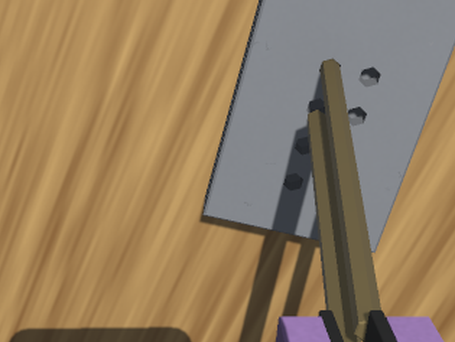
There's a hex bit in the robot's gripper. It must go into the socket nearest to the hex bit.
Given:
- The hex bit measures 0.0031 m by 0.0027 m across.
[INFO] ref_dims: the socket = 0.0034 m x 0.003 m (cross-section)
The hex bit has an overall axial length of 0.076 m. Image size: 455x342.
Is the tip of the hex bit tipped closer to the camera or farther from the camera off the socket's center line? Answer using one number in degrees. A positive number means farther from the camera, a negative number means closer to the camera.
0
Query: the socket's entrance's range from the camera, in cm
18.4 cm
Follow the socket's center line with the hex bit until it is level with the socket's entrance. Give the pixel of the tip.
(313, 96)
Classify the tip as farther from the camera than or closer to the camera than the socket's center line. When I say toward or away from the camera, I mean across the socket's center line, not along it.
closer
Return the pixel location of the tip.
(316, 118)
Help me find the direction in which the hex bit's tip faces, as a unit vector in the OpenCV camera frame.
[0.14, -0.54, 0.83]
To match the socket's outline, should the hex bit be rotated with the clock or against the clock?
with
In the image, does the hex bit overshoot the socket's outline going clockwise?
No.
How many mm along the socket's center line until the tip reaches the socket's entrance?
8.8 mm
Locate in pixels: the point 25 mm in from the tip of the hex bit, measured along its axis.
(325, 194)
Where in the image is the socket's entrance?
(317, 108)
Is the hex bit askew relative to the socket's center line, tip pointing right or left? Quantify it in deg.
0°
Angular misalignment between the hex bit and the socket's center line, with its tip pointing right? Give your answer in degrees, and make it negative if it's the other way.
0
